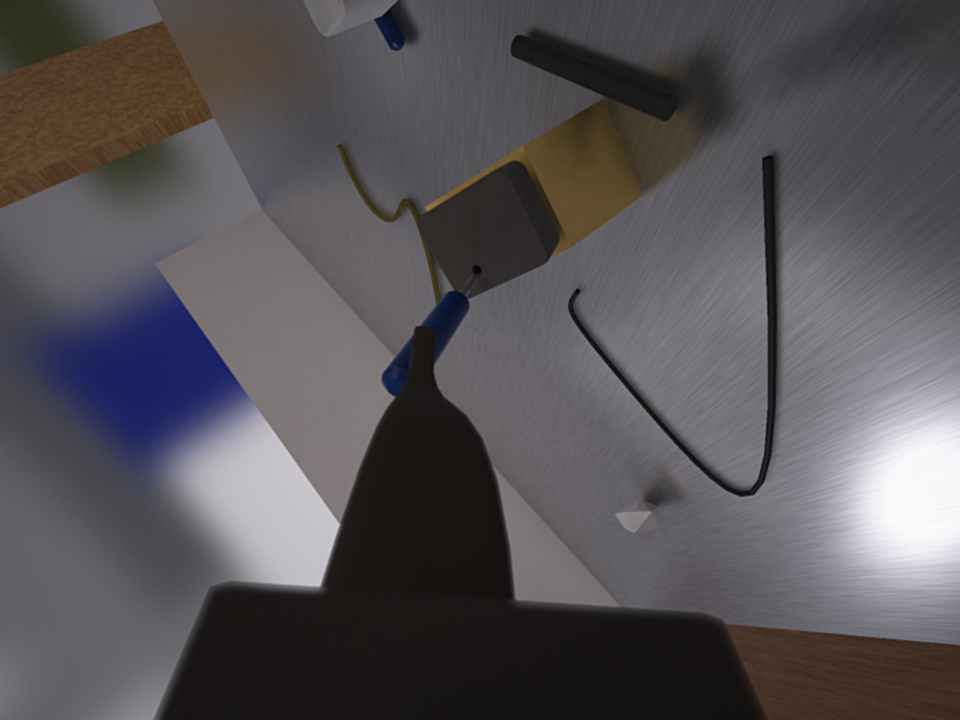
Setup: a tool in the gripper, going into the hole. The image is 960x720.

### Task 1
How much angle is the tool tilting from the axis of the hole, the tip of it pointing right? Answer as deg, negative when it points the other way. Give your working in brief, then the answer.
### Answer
Tip at x=476, y=274
50 mm back along its center line: x=432, y=337
If it were straight, that would be at x=419, y=335
The difference has a component of 12.6 px right
At about 3.3 px/mm, that's 12.6 / 3.3 = 3.8 mm
Its back end leans asin(3.8 / 50) = 4° that way, so its tip points left
=> -4

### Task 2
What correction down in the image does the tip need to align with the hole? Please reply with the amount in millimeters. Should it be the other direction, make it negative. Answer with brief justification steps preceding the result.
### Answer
Tip at x=476, y=274, hole at x=476, y=270
Gap along the axis ≈ 0.2 mm
Pushed straight in, it lands at x=476, y=274
Its miss has a component of 4.3 px down in the image
Scale that way ≈ 2.57 px/mm
Offset = 4.3 / 2.57 = 1.7 mm
=> -1.7

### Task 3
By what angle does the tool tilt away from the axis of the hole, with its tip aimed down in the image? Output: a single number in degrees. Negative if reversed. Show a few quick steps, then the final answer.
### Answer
Tip at x=476, y=274
50 mm back along its center line: x=432, y=337
If it were straight, that would be at x=419, y=335
The difference has a component of 0.1 px down in the image
At about 3.13 px/mm, that's 0.1 / 3.13 = 0.0 mm
Its back end leans asin(0.0 / 50) = 0° that way
=> 0
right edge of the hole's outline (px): x=481, y=270
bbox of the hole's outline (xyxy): [472, 265, 481, 275]
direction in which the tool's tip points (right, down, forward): [0.24, -0.51, 0.83]
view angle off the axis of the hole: 27°
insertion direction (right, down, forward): [0.32, -0.50, 0.81]
